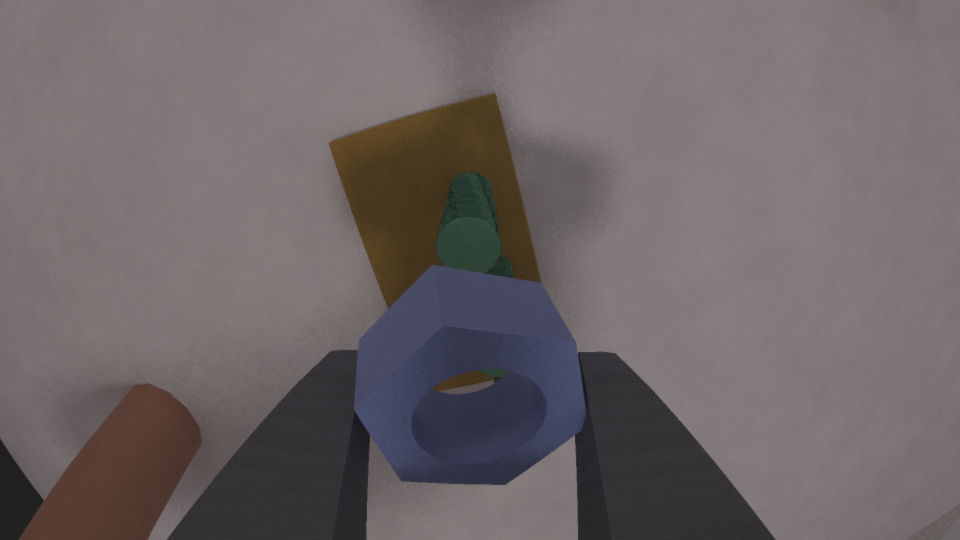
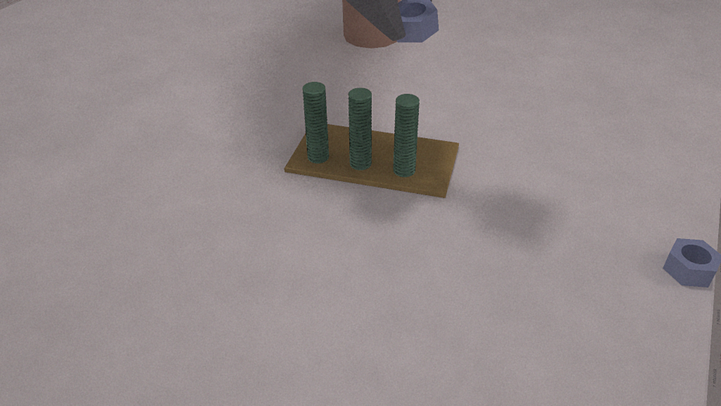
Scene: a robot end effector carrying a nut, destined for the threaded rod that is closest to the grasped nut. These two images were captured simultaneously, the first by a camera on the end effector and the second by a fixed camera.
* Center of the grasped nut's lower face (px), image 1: [463, 352]
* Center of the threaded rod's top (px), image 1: [468, 248]
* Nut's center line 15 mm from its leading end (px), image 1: [477, 411]
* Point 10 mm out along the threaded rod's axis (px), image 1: [467, 261]
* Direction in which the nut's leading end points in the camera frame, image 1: [-0.17, -0.46, 0.87]
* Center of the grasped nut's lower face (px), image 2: [414, 30]
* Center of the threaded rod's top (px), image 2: [407, 99]
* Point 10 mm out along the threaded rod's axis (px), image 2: [408, 88]
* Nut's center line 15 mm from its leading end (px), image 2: [412, 12]
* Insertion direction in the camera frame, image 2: [0.01, 0.77, 0.64]
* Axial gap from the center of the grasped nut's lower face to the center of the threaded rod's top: 59 mm
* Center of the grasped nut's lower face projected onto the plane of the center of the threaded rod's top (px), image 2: [410, 100]
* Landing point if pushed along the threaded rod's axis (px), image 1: [468, 240]
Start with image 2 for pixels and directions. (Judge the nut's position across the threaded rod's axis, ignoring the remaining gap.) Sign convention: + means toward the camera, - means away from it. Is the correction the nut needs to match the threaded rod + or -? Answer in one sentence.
The correction is -.
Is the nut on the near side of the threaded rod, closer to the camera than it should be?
Yes
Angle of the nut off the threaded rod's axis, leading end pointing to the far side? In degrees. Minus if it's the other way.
7
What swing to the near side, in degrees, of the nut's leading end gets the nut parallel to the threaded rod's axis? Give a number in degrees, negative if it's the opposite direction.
7
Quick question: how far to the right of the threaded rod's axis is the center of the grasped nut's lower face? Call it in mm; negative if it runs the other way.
2
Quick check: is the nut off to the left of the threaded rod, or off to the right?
It's off to the right.
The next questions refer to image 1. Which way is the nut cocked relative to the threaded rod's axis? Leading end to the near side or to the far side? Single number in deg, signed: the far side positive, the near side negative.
-4
